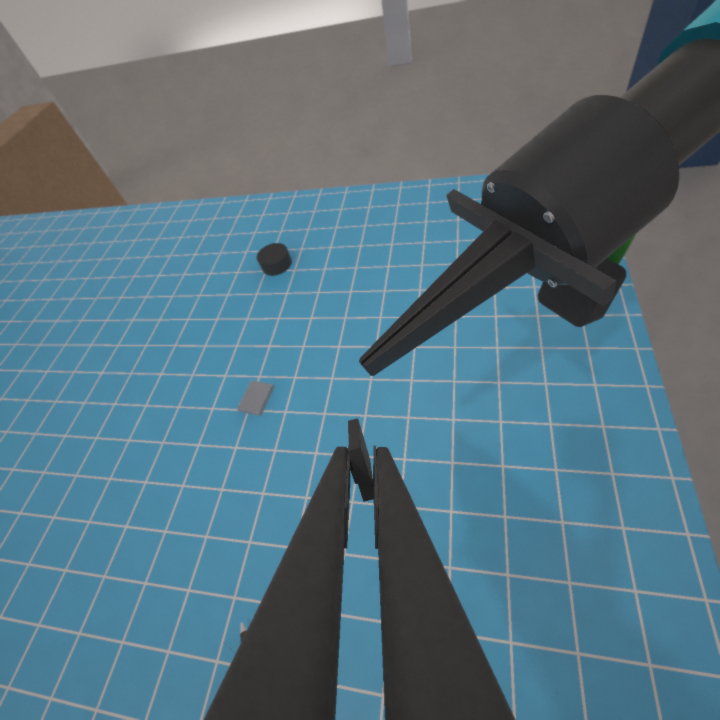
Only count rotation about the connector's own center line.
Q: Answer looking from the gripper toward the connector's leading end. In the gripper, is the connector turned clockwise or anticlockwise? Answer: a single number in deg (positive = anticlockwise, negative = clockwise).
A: 15
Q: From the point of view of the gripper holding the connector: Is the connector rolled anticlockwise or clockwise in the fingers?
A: Anticlockwise
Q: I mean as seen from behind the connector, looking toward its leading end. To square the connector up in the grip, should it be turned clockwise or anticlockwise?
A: Clockwise
